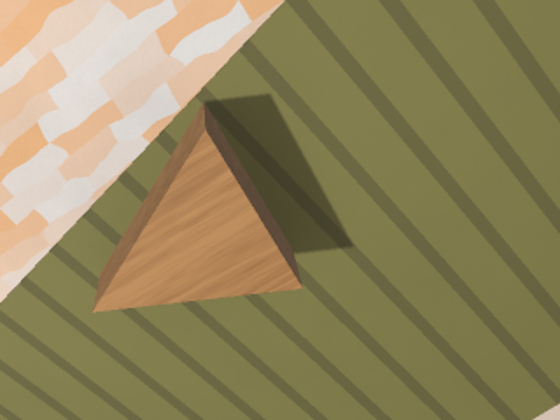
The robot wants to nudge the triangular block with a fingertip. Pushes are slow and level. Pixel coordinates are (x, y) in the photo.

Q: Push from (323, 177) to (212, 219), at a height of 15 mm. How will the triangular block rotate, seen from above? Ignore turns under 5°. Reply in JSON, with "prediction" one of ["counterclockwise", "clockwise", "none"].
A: {"prediction": "none"}
